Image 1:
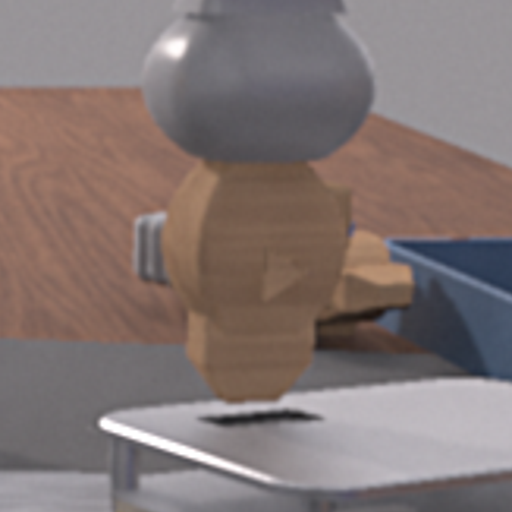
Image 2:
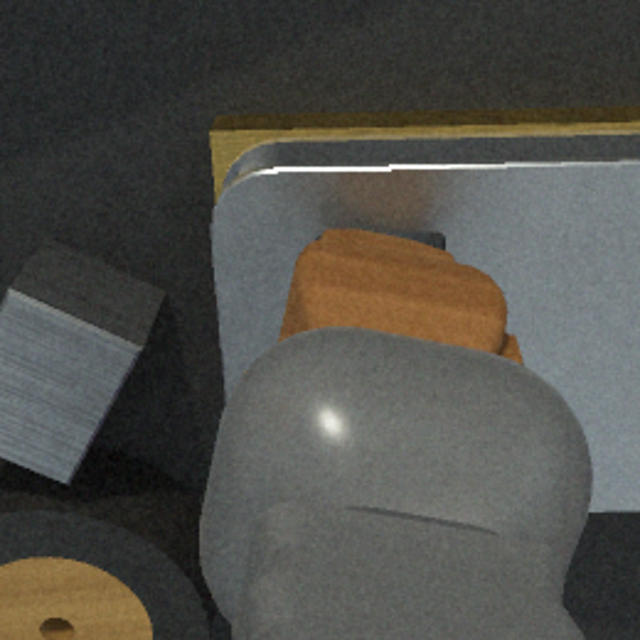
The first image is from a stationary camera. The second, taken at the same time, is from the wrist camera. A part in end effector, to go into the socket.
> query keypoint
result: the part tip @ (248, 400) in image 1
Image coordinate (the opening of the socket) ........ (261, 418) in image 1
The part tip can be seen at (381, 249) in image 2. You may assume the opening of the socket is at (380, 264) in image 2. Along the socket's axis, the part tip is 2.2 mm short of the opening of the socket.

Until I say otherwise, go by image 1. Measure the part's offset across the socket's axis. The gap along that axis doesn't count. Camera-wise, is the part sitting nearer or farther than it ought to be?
farther

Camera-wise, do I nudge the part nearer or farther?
nearer

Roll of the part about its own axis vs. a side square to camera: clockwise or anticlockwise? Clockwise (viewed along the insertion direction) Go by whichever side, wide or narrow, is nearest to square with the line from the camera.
anticlockwise

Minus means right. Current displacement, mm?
2.0 mm

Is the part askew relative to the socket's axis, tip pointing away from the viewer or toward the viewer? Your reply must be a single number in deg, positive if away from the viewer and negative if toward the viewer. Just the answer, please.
0

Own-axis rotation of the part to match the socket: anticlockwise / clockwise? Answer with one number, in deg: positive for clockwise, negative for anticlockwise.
-14

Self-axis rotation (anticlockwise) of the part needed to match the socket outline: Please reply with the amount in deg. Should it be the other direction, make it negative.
14
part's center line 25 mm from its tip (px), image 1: (253, 242)
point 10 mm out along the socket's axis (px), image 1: (263, 355)
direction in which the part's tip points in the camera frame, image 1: [-0.01, 0.98, 0.20]
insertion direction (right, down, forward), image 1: [-0.01, 0.98, 0.20]
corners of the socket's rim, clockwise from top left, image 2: (314, 233), (446, 231), (445, 294), (316, 297)
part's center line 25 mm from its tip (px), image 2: (385, 349)
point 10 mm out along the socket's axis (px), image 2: (382, 300)
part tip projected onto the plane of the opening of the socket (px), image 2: (380, 242)
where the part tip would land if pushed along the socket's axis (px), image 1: (248, 414)

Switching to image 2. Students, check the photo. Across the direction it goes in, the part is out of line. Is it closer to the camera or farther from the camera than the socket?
Closer

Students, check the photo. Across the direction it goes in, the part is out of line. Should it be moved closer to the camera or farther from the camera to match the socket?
Farther
